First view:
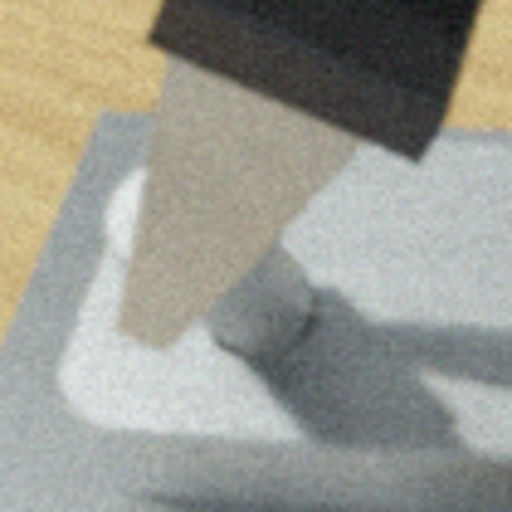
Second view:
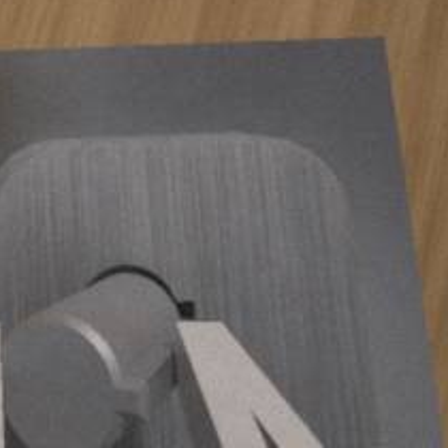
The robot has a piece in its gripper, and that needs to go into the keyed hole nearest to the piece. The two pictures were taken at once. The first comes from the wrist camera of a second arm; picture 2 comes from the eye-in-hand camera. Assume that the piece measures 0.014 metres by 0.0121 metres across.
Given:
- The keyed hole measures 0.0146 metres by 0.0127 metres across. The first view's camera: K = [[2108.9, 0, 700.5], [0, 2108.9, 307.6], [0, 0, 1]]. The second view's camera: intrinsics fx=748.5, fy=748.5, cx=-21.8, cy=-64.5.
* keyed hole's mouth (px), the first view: (265, 316)
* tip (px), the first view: (262, 301)
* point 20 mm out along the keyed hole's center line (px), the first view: (229, 188)
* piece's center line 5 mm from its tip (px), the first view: (245, 288)
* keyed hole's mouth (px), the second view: (128, 319)
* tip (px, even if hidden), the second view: (133, 326)
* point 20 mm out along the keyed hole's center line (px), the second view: (169, 380)
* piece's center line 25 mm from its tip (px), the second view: (67, 380)
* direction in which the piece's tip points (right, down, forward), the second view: [0.42, 0.26, 0.87]
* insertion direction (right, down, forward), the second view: [0.00, 0.21, 0.98]
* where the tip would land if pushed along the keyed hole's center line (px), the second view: (129, 321)
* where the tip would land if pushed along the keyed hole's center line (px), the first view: (266, 316)
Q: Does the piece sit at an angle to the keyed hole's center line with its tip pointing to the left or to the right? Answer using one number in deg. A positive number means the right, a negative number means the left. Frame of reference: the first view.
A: 15
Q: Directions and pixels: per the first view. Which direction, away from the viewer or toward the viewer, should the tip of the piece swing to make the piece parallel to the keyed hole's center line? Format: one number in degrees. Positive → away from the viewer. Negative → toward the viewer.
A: -21
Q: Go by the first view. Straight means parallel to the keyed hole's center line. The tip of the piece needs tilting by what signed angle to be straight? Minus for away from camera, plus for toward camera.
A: +21°
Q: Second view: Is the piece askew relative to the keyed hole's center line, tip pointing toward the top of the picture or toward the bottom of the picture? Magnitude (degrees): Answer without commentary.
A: down, 4 deg
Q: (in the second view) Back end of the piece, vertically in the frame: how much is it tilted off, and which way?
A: 4°, up
